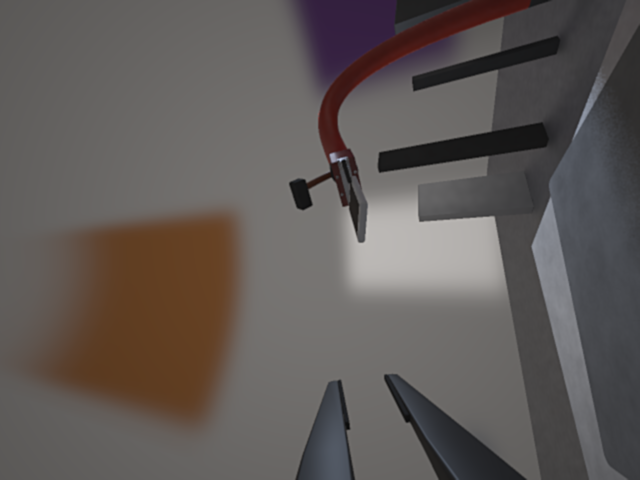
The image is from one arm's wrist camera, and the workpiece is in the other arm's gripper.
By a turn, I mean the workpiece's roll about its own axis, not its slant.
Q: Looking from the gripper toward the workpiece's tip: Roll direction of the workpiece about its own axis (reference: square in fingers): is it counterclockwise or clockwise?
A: Counterclockwise
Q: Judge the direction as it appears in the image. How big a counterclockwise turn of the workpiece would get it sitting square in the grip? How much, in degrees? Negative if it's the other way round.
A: 15
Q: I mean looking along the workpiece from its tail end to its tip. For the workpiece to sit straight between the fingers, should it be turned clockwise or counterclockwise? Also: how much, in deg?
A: Clockwise, 15°
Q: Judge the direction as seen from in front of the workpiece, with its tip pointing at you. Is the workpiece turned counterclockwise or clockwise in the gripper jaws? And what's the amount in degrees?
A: Clockwise, 15°
